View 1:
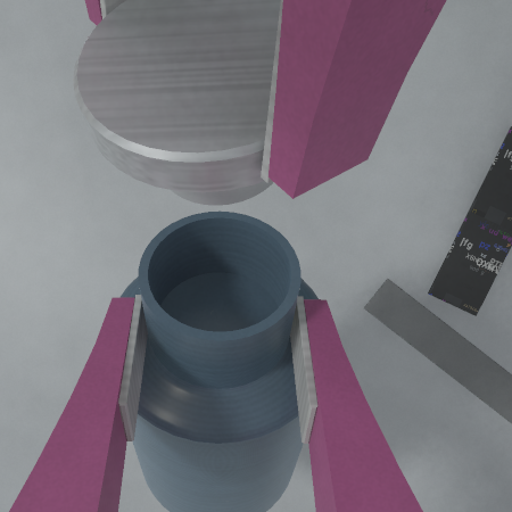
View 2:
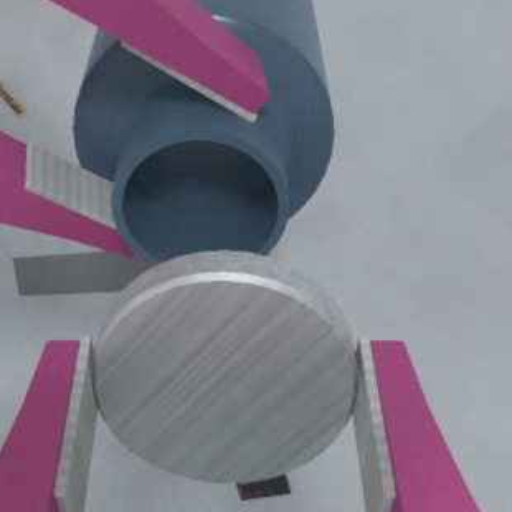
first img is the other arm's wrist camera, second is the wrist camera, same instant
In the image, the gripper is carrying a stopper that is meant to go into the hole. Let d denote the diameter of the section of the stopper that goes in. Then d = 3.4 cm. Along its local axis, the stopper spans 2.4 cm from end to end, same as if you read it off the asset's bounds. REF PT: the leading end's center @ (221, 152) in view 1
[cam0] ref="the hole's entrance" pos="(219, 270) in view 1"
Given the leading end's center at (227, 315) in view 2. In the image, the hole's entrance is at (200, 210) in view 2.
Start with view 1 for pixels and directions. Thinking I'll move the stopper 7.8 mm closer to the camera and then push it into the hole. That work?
Not yet. Swing the stopper's tail end 6° right and 6° farther from the camera, pivoting on its leading end. Then make that move, and push it straight in.
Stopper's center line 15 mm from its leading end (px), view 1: (213, 95)
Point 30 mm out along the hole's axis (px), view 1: (220, 178)
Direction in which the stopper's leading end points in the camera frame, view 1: [0.10, 0.48, 0.87]
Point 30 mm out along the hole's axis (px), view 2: (196, 297)
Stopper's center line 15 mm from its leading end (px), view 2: (225, 359)
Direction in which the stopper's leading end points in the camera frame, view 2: [0.04, -0.58, 0.81]
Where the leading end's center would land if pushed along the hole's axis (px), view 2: (228, 227)
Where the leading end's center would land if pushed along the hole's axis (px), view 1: (220, 246)
